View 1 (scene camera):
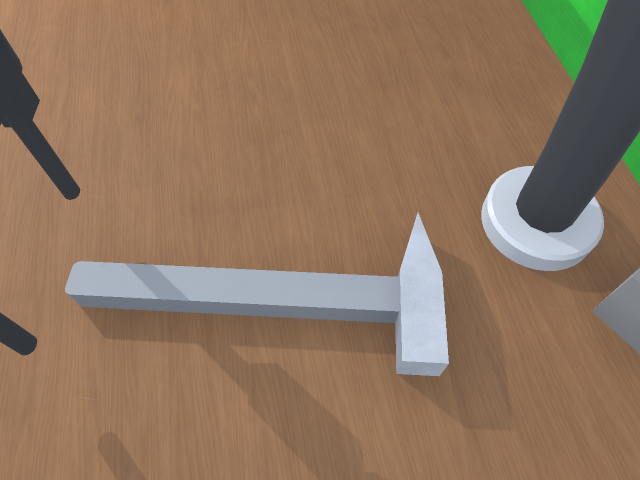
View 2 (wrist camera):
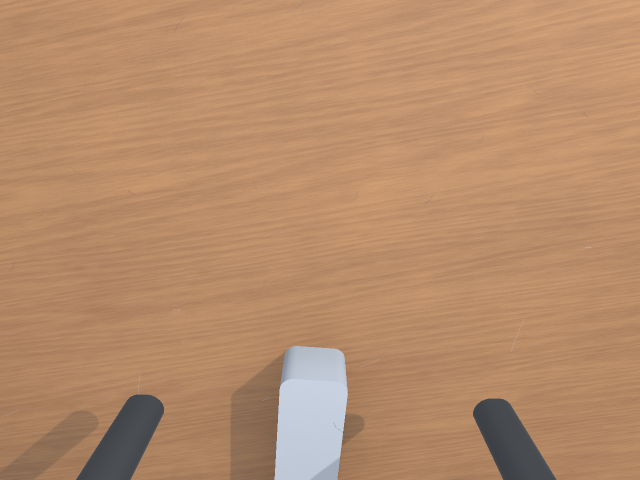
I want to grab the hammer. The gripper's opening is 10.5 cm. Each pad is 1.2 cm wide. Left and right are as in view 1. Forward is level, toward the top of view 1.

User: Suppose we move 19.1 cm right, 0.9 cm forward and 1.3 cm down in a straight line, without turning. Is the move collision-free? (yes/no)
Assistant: yes
